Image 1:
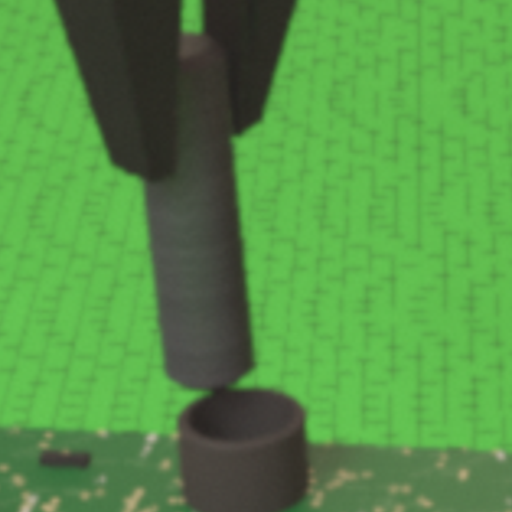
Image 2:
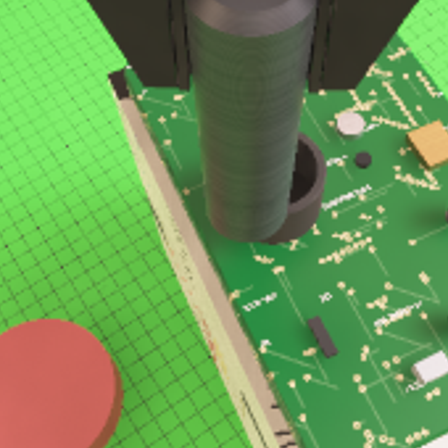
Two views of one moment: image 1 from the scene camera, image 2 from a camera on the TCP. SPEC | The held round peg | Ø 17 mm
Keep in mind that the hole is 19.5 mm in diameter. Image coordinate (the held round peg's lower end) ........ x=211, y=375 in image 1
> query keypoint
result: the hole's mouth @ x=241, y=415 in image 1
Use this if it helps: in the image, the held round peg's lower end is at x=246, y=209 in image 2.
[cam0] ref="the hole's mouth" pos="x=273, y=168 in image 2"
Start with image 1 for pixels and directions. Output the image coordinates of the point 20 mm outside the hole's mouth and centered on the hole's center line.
x=234, y=316

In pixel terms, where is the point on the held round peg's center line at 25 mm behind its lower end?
x=197, y=253

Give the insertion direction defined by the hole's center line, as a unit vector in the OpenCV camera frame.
[0.00, 0.91, 0.41]

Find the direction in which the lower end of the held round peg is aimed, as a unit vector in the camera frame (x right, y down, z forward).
[0.04, 0.91, 0.42]

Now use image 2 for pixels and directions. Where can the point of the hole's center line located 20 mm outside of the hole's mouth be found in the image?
x=275, y=115

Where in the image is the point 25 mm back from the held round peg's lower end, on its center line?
x=247, y=146

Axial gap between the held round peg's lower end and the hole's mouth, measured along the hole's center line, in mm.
2.5 mm

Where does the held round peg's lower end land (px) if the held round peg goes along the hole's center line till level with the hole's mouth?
x=247, y=214

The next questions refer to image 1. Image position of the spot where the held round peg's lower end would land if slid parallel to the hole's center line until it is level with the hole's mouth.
x=212, y=386

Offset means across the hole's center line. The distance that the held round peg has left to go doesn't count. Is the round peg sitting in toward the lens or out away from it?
out

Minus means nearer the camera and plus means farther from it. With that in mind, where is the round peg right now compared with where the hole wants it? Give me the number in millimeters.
+11.9 mm

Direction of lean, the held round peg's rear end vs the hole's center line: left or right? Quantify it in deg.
2° left

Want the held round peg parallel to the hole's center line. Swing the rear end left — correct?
no

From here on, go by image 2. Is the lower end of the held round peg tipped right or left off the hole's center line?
left

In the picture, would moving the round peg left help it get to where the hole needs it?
No

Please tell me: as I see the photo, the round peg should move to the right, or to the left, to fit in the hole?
To the right
